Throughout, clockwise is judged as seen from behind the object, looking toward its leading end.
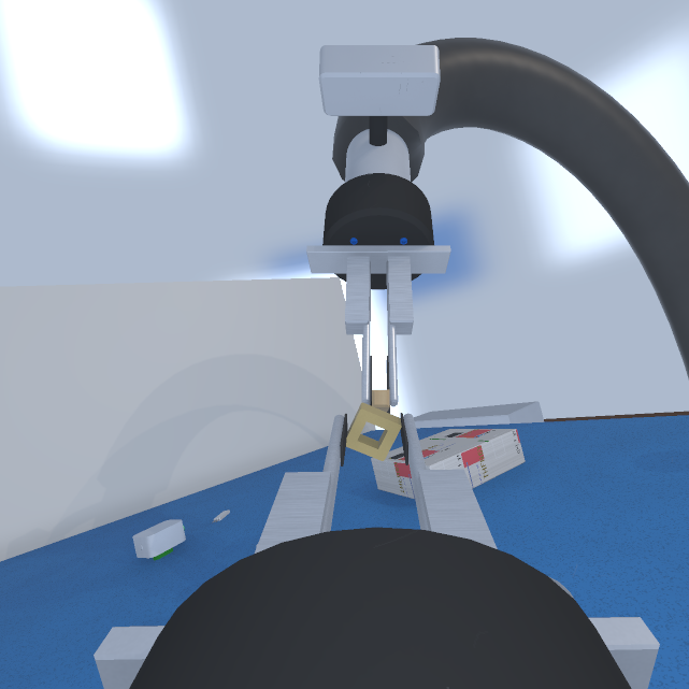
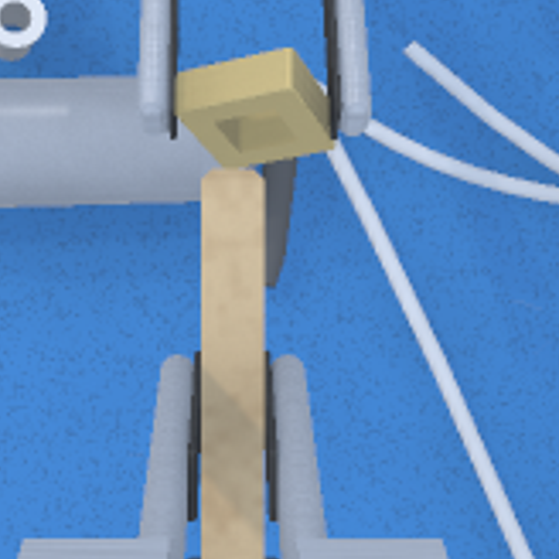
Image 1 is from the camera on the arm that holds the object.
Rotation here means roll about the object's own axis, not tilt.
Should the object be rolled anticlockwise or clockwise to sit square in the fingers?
Anticlockwise
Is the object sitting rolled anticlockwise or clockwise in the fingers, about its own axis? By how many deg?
25° clockwise
